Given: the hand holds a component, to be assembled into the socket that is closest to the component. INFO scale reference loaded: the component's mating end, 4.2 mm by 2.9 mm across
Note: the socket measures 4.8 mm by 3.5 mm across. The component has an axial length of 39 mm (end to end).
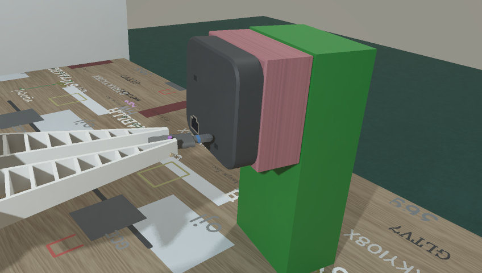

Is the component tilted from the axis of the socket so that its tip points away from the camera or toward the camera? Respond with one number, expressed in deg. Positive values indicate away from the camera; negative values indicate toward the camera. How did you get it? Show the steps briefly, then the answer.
If it were straight, the component would be seen about 67° from end-on
It's seen about 71° from end-on
Its back end leans 71 - 67 = 4° away from the camera, so its tip points toward the camera
Answer: -4
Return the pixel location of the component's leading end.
x=212, y=137
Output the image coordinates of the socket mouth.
x=215, y=146
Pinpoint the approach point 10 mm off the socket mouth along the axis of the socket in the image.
x=201, y=149
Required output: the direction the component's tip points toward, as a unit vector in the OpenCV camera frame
[0.92, -0.11, 0.39]
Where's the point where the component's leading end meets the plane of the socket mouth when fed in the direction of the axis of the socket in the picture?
x=215, y=136
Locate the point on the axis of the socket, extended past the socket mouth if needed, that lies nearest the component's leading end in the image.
x=212, y=146
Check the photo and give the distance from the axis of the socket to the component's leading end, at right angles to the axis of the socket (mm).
6.3 mm
